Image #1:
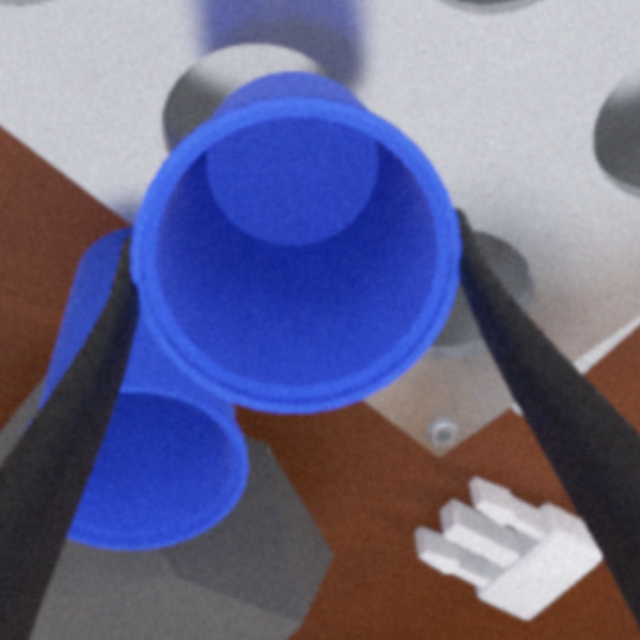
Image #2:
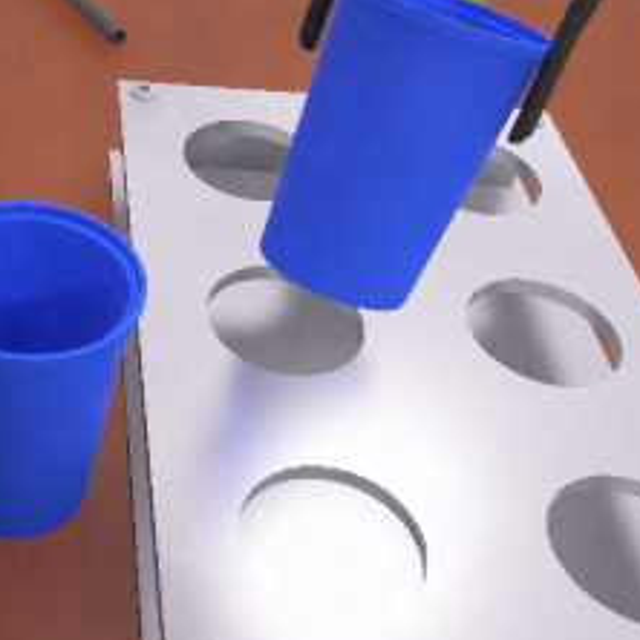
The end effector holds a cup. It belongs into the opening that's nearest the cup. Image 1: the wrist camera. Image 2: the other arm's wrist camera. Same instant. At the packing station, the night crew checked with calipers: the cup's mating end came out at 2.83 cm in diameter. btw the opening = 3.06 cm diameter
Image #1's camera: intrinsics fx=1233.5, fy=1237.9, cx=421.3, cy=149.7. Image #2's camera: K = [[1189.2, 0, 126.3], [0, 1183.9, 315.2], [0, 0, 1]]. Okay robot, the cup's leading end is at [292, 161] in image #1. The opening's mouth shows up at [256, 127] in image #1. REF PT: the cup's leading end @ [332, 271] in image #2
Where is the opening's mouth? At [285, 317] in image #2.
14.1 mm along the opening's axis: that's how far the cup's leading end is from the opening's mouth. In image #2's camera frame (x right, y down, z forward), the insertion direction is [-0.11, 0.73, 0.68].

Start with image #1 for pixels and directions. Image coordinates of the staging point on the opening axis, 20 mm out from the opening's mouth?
[258, 196]
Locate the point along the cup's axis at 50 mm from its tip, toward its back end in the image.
[298, 259]
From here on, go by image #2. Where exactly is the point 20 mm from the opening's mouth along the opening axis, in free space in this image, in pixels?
[308, 236]
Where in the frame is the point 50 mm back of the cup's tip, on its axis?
[447, 5]
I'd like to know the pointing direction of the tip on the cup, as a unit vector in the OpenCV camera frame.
[-0.31, 0.86, 0.42]
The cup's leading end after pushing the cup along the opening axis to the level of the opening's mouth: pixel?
[315, 326]
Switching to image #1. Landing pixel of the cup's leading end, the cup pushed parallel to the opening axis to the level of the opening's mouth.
[289, 115]
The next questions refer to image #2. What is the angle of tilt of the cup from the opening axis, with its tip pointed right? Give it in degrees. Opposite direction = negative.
-6
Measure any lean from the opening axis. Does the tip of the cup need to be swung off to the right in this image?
Yes.
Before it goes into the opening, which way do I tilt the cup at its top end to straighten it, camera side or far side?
Camera side
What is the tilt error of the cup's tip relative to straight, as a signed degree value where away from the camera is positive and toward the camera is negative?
-19°
